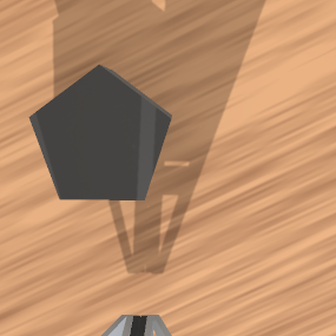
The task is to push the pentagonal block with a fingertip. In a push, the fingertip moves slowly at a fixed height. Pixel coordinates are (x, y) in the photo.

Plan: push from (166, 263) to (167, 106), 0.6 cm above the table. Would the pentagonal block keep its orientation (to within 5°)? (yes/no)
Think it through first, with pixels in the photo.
In the photo, it goes mostly up.
The center of mass is at (107, 137). Projected to the push's height, it's at (111, 135).
The push's line passes right of the center of mass.
Pushing up, right of the center of mass, turns it counterclockwise.
Answer: no
